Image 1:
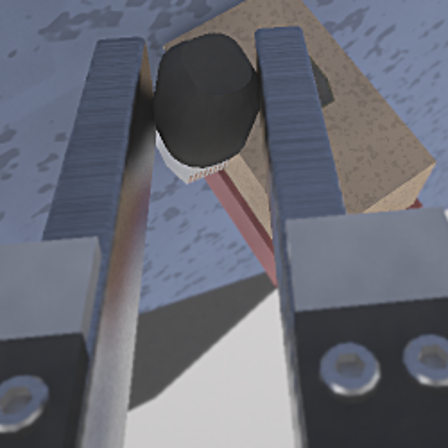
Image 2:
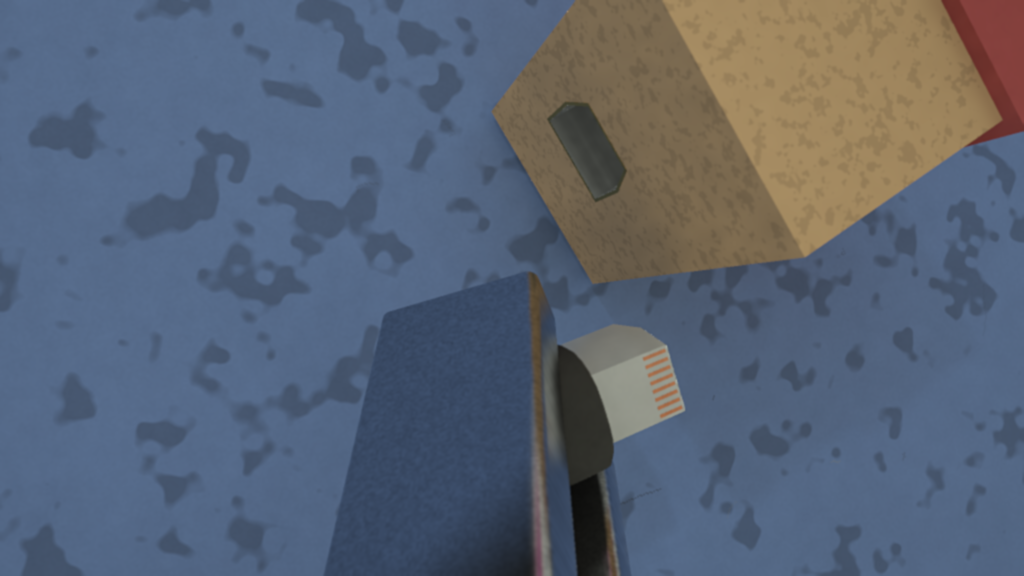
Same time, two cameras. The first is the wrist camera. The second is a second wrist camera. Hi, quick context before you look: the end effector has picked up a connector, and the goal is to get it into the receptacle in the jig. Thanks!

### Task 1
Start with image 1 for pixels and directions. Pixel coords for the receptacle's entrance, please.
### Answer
(298, 88)

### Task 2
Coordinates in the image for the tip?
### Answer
(192, 149)

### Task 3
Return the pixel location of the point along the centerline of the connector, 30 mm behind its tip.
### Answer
(213, 76)

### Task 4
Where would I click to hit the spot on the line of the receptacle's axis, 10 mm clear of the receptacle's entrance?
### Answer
(300, 68)

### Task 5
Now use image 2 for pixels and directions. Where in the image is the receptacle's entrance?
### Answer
(588, 149)

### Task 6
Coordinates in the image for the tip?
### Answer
(650, 370)

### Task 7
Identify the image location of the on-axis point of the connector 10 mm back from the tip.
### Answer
(589, 396)

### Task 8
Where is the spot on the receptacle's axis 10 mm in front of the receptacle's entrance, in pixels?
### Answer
(532, 183)

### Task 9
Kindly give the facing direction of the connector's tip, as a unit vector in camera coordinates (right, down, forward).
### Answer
[0.90, -0.32, 0.30]

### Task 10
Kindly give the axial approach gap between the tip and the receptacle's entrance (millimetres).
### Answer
10.3 mm

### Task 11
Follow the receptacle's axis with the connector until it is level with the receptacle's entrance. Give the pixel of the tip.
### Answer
(706, 332)

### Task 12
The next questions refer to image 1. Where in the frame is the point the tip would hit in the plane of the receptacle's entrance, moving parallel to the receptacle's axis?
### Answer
(196, 167)

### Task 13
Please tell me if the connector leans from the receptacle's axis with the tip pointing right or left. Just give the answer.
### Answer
left

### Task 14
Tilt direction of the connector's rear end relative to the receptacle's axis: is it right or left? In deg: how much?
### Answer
right, 12.7°

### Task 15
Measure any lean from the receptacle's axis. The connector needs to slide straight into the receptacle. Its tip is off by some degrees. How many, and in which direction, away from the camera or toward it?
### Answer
2.9 degrees, toward the camera.

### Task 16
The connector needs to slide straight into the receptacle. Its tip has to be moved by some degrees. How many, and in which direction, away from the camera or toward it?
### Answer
2.9 degrees, away from the camera.

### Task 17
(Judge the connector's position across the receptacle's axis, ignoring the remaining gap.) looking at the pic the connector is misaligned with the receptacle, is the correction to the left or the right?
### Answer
to the right

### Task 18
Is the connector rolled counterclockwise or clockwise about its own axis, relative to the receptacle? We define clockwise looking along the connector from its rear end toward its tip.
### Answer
clockwise

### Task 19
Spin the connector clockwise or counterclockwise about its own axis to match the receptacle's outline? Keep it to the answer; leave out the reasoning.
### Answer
counterclockwise

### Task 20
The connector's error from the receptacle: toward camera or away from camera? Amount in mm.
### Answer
Toward camera, 18.9 mm.

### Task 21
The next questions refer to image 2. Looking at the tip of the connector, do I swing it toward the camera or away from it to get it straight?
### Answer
Toward

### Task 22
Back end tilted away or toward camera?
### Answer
toward
